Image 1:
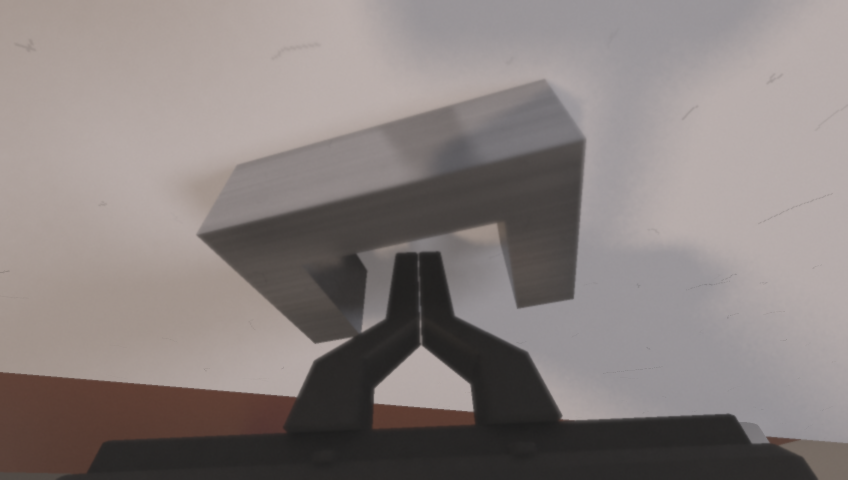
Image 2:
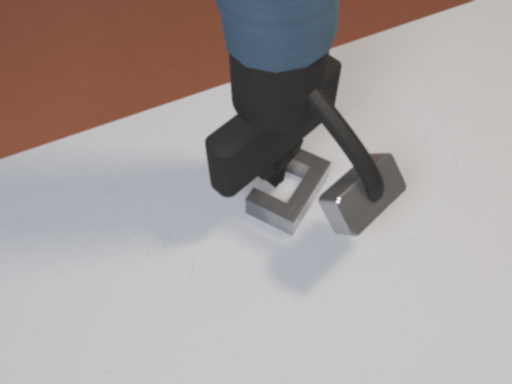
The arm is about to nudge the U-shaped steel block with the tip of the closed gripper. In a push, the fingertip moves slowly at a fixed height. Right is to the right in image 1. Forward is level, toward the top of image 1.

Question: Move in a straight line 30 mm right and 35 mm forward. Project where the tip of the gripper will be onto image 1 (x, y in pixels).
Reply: (554, 166)

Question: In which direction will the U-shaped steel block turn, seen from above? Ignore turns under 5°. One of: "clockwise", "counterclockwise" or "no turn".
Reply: counterclockwise
